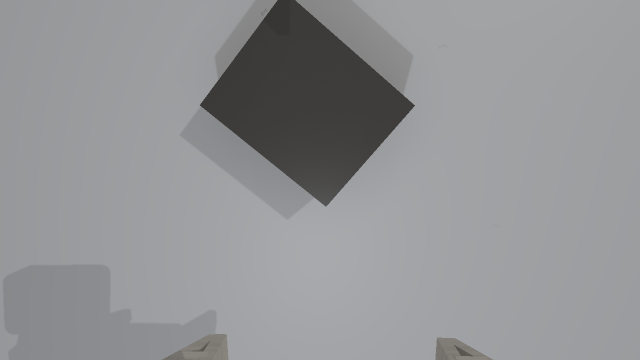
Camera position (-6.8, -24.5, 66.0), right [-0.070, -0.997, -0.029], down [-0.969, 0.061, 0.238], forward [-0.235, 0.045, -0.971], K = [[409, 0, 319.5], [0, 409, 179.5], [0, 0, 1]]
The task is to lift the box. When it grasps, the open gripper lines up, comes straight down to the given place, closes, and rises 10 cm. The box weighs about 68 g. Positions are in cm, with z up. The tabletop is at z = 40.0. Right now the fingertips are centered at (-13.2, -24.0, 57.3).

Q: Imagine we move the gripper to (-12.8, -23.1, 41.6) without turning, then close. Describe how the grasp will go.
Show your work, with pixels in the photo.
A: Open fingertips: (275, 181) and (358, 181)
Their height above the table: 1.6 cm
Way in: clear.
The fingers overlap it by 2.7 cm from their tips.
They meet a corner or a slope.
That's too steep for friction to hold.
Answer: It slips out as the fingers close.

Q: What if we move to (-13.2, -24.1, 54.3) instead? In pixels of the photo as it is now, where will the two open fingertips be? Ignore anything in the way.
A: (252, 287) and (413, 289)

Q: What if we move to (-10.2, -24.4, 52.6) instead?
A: (262, 182) and (413, 183)

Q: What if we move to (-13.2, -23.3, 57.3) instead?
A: (197, 348) and (404, 352)

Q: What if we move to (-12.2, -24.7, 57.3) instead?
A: (252, 310) and (466, 313)

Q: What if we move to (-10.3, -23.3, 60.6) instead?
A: (103, 324) and (442, 329)
